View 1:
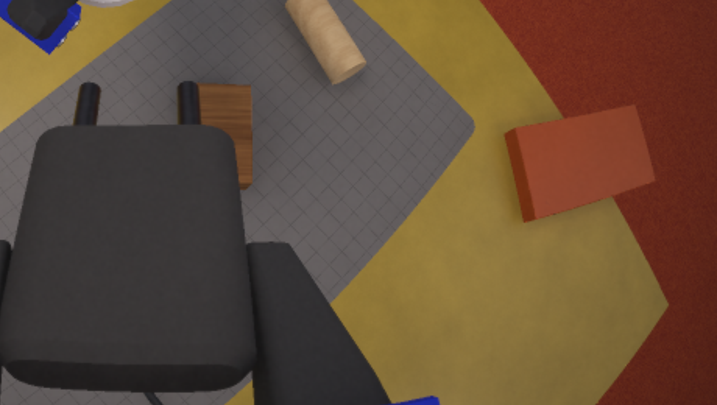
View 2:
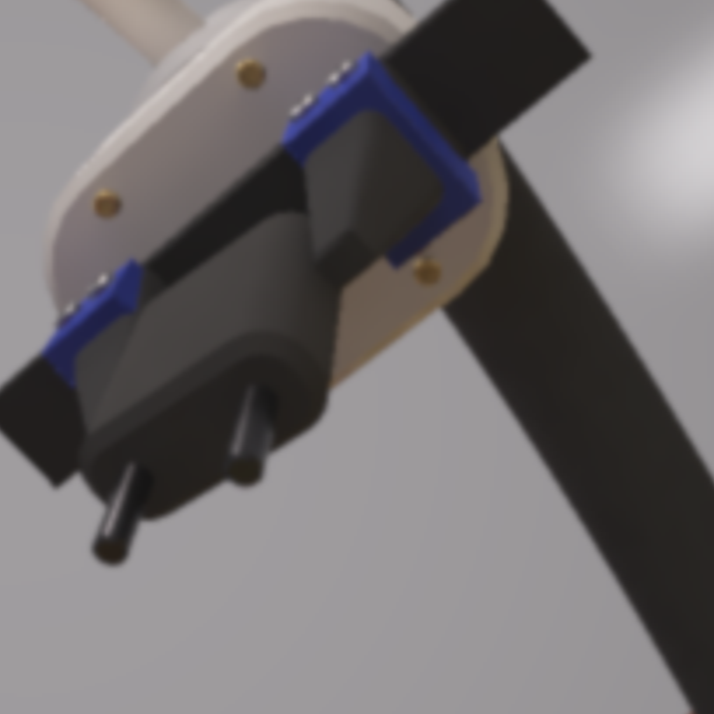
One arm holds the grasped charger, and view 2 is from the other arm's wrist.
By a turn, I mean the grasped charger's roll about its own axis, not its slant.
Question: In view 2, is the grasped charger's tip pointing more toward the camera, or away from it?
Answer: Toward

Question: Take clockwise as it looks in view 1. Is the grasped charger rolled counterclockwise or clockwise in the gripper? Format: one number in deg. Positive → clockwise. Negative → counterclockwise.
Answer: -4

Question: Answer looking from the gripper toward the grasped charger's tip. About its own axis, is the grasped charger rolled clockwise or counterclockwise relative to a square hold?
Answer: Counterclockwise

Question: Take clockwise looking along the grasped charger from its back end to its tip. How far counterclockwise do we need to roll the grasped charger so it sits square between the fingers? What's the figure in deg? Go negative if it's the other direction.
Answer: -4

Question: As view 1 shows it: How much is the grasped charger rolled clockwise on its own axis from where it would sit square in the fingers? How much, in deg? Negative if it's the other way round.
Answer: -4
